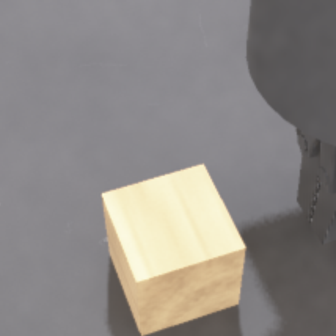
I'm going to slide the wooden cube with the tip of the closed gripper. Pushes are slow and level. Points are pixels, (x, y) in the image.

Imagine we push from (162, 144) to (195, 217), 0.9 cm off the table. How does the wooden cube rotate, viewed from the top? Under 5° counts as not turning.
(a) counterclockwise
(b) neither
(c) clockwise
c
